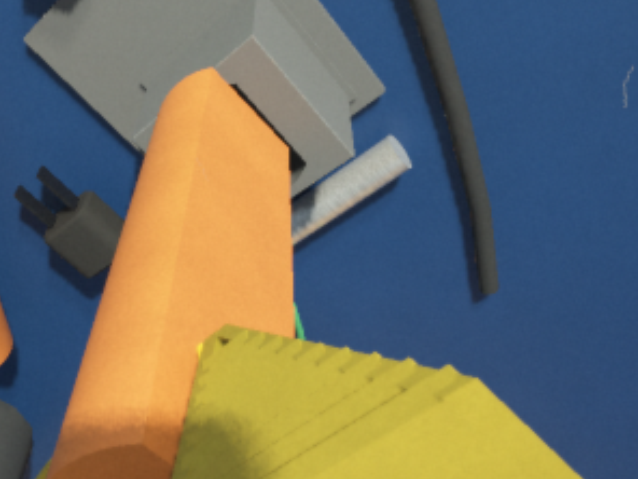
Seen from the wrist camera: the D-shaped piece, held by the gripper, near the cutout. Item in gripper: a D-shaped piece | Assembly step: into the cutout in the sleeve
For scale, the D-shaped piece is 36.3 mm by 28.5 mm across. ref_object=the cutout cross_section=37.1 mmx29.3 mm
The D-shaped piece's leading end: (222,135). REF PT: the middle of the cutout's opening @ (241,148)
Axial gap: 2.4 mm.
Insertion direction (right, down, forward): [0.12, -0.70, 0.70]
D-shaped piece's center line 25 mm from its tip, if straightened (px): (215,186)

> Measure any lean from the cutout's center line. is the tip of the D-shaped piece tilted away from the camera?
yes

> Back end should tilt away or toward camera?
away

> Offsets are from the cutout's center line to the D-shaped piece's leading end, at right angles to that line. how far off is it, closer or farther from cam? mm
closer, 4.6 mm

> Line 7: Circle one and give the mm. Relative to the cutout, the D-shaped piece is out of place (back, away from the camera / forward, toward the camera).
Forward, toward the camera, 4.6 mm

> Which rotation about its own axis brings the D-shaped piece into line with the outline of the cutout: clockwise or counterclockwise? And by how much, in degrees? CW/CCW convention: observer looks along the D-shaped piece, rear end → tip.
2° clockwise

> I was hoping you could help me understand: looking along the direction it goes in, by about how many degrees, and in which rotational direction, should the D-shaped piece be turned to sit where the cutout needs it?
2° clockwise
